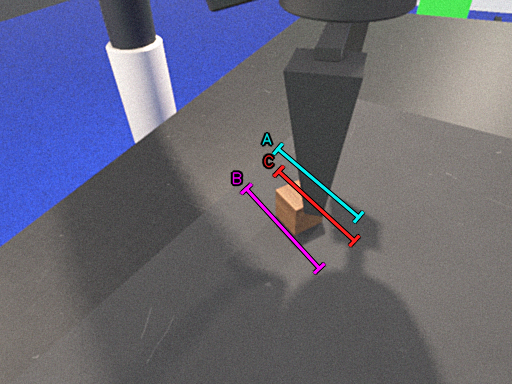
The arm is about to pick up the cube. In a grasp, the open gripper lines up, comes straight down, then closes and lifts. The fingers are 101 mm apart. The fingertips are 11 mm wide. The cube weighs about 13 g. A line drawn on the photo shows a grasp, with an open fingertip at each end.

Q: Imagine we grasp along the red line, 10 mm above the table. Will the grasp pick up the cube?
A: Yes
